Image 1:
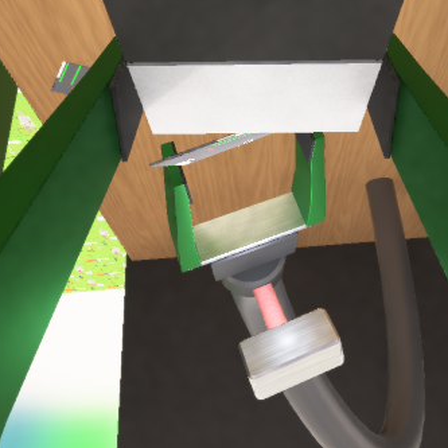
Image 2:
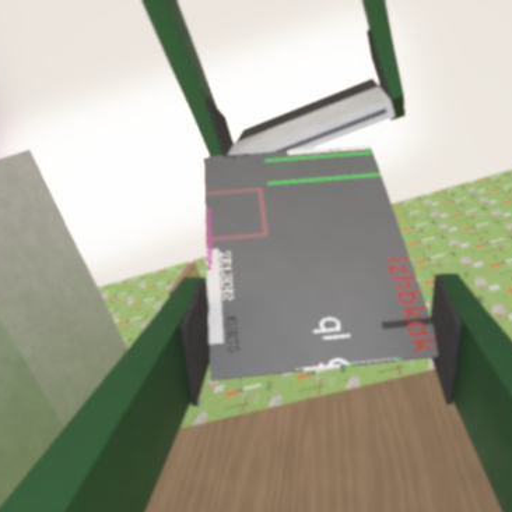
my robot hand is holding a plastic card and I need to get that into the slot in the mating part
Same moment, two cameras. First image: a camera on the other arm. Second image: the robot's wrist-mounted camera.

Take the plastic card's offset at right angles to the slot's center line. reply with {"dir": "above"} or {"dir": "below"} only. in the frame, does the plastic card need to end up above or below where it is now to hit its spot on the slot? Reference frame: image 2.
{"dir": "above"}
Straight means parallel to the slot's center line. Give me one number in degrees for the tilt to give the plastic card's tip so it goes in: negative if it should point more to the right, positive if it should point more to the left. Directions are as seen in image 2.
-8°
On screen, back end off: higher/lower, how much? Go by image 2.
Lower, 22°
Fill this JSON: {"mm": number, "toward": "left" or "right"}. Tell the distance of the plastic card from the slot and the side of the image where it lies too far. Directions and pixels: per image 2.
{"mm": 5.7, "toward": "left"}
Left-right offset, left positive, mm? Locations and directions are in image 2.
5.7 mm
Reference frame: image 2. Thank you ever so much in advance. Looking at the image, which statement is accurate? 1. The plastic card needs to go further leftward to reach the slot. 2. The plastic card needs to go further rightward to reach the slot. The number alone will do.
2
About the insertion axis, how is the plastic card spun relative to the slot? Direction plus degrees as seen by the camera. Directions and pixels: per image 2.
CW 19°
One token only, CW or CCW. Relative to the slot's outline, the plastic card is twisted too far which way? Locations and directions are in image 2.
CW
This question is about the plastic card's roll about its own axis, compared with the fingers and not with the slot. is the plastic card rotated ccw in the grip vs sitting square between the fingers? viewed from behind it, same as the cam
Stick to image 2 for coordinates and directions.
no
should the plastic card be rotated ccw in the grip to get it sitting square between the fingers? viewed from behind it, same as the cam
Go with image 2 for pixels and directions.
yes
